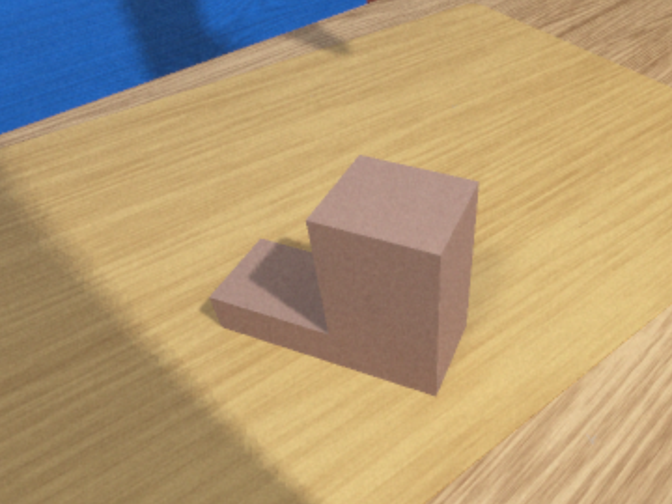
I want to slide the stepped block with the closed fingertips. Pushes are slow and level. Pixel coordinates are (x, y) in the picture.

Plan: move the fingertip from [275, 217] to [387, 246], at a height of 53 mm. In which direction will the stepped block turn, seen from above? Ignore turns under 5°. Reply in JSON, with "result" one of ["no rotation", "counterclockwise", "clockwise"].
{"result": "counterclockwise"}
